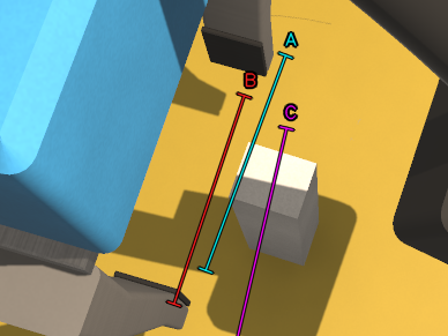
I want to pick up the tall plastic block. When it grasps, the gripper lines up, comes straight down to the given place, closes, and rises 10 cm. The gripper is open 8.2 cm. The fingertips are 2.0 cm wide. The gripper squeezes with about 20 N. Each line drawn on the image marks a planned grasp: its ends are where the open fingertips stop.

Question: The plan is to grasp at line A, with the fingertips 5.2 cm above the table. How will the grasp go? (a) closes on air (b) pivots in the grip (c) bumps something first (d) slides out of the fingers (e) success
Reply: e
